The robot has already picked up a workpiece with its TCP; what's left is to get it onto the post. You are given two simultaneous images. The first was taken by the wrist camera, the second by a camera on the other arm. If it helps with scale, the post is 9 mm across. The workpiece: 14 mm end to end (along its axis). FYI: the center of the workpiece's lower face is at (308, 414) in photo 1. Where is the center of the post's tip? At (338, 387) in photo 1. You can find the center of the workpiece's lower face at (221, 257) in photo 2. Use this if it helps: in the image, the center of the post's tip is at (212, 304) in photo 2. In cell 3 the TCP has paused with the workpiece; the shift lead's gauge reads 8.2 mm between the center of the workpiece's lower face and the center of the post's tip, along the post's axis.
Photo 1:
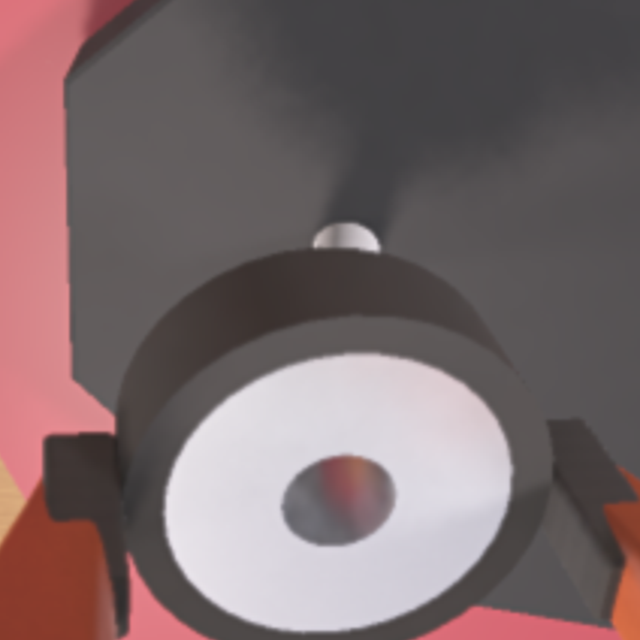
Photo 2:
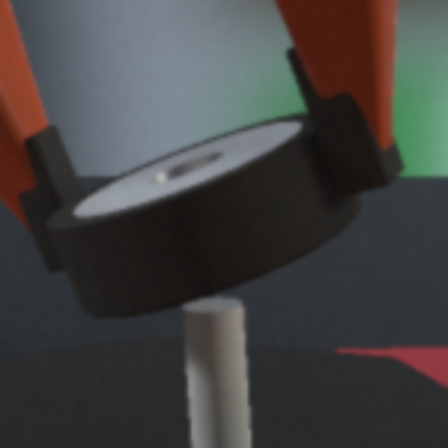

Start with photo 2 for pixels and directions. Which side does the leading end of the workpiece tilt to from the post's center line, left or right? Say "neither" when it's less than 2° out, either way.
right
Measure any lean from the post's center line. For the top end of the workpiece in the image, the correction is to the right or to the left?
right
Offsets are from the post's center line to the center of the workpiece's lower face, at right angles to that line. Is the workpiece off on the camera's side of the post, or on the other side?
the camera's side
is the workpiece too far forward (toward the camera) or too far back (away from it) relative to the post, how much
too far forward, 4.1 mm
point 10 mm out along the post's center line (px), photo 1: (335, 449)
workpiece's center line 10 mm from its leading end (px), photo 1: (329, 473)
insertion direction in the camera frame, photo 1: [0.20, -0.52, 0.83]
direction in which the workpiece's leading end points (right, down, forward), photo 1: [-0.07, -0.40, 0.91]
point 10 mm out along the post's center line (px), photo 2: (208, 240)
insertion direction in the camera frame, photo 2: [0.08, 0.98, 0.16]
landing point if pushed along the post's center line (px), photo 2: (224, 310)
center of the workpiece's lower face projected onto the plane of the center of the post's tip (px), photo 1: (312, 365)
